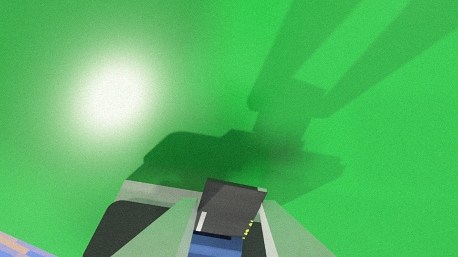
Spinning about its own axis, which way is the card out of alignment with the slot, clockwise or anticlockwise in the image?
It's out anticlockwise.
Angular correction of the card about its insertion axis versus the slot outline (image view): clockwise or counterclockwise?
clockwise
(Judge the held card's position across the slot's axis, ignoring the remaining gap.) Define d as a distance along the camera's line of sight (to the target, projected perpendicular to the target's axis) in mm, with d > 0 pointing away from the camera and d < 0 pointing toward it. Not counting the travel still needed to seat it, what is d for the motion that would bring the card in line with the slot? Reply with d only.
1
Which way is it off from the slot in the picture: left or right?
Right
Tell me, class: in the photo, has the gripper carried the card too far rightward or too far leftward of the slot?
It has carried it too far rightward.
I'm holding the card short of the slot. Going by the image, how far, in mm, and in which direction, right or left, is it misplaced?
7 mm, right
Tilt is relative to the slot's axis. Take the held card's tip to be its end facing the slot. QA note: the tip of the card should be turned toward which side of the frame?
Right
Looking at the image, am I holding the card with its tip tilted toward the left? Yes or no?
Yes
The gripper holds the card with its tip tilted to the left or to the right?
The tip is tilted to the left.
